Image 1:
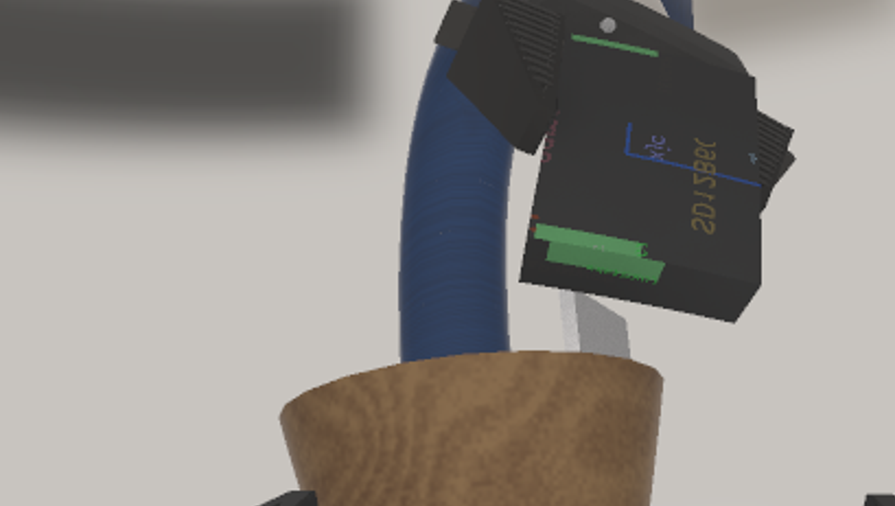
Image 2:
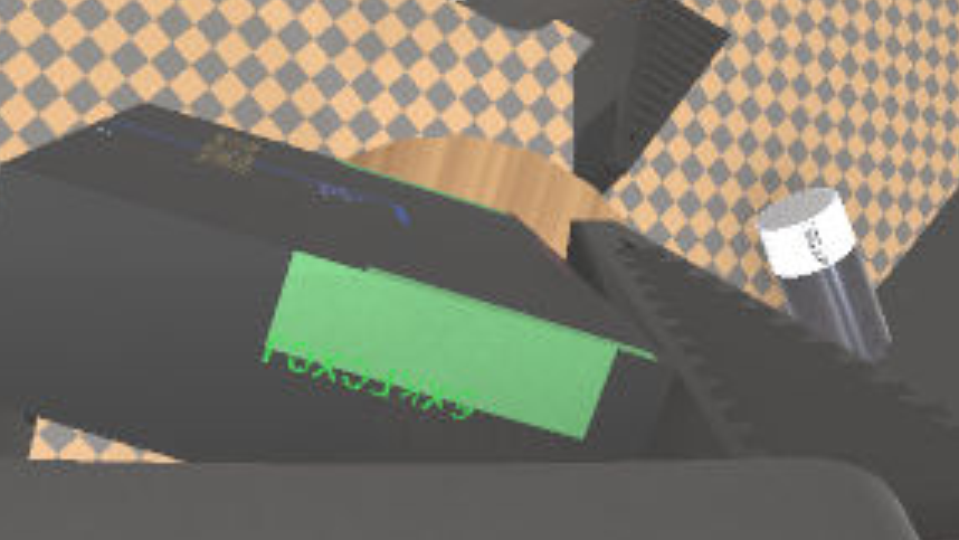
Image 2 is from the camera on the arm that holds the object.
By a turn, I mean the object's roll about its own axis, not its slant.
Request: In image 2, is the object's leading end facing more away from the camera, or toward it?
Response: Away

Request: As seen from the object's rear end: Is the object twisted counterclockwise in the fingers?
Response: No

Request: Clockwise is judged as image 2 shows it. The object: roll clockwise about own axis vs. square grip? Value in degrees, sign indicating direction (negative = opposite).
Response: +17

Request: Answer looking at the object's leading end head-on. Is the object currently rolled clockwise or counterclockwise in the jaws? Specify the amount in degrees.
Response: Counterclockwise, 17°

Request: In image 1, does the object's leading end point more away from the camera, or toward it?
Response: Toward

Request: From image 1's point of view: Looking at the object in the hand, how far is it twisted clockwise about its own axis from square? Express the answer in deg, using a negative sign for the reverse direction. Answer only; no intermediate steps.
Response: -17
